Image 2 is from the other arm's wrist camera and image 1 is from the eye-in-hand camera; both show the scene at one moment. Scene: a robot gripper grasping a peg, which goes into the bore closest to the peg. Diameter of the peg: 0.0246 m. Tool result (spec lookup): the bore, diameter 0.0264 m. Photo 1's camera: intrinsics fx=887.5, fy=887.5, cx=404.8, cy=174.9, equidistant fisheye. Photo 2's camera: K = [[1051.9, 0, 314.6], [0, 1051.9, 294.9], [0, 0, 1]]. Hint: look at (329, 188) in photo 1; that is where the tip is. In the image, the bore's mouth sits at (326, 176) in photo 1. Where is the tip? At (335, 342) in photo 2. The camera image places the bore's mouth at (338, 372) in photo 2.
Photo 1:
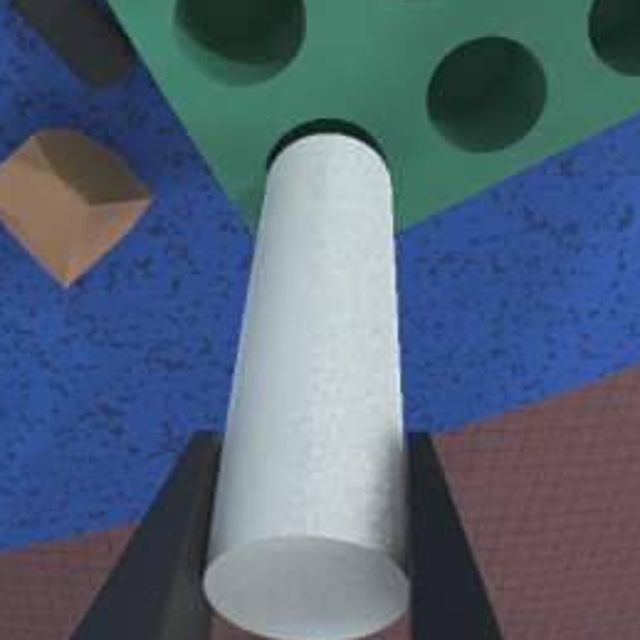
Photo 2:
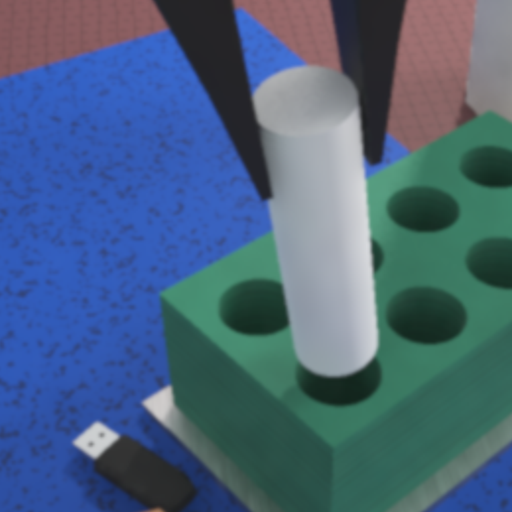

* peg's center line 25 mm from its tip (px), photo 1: (324, 263)
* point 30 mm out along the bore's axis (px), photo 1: (341, 248)
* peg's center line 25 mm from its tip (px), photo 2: (328, 288)
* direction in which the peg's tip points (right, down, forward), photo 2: [0.09, 0.64, 0.77]
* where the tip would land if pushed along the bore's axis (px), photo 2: (335, 367)
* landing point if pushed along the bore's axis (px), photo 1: (324, 165)
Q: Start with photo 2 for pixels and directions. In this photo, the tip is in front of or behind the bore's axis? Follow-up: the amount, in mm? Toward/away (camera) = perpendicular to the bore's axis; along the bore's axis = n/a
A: 2.3 mm behind
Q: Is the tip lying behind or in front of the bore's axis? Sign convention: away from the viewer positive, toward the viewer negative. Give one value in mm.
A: 2.3
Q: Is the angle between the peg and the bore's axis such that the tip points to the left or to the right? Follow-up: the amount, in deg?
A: 6° right
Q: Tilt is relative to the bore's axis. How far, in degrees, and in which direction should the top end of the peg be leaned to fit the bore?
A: 6° to the right
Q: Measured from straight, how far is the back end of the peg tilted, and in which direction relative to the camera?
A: 7°, toward the camera
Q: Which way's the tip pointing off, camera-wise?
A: Away from the camera.
